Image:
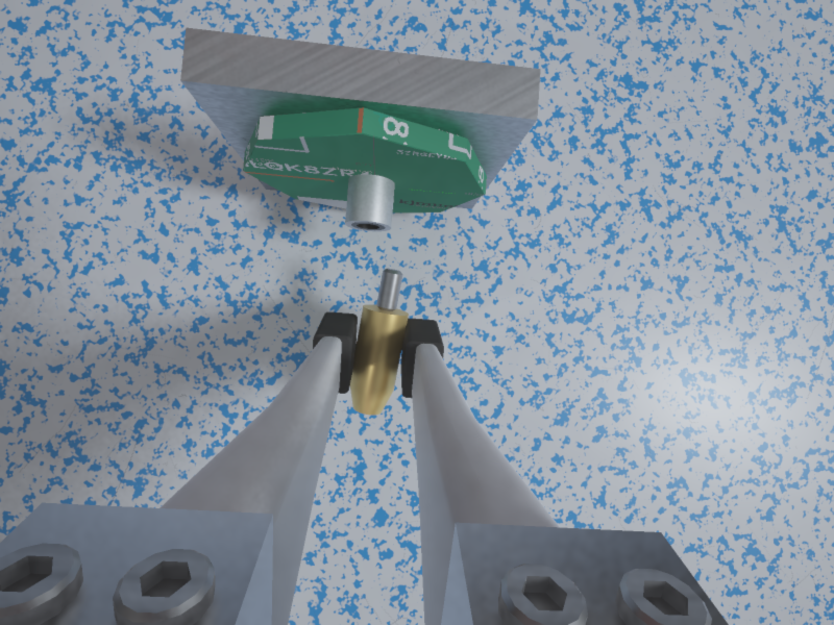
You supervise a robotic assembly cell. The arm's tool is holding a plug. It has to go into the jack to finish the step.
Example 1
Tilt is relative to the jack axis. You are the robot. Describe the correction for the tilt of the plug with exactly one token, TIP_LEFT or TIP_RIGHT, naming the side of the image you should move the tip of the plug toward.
TIP_LEFT

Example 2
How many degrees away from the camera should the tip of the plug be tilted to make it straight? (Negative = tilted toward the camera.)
12°

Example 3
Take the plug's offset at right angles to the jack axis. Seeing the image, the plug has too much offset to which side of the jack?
The right
